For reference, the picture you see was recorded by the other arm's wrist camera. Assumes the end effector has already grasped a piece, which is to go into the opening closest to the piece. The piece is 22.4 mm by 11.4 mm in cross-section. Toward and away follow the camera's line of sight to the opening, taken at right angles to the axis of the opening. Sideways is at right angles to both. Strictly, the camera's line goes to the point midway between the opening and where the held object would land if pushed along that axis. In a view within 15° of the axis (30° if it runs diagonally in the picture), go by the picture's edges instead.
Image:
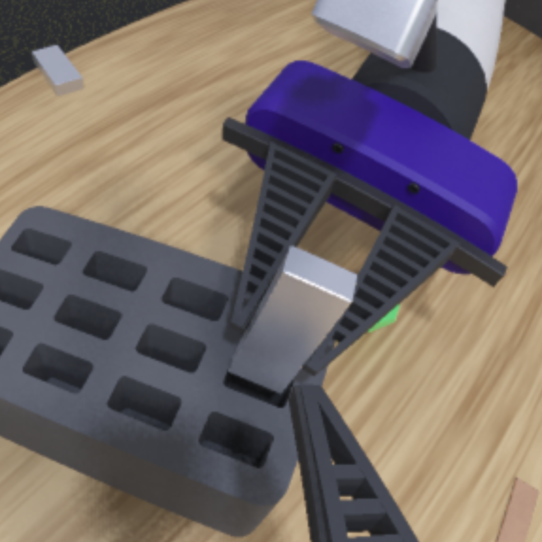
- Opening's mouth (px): (259, 381)
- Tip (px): (258, 370)
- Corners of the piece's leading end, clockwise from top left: (236, 348), (288, 370), (281, 394), (227, 371)
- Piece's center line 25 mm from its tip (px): (280, 337)
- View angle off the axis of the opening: 29.0 deg
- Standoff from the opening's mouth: 4 mm
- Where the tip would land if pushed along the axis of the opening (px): (256, 375)
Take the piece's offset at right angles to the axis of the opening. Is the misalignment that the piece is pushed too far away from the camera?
Yes
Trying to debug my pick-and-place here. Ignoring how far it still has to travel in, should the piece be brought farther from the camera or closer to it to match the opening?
Closer
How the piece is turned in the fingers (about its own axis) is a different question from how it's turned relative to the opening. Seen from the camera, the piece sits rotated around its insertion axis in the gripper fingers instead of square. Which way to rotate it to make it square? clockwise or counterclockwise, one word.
clockwise
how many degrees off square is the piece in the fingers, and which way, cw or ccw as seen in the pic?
12.4° ccw
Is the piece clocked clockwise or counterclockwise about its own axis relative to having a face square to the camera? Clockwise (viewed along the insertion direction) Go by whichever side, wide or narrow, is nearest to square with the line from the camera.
Counterclockwise
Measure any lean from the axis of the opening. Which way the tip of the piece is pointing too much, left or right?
It points too much to the left.
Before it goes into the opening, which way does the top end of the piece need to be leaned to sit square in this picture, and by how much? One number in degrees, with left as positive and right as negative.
7.1°
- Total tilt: 7.6 deg
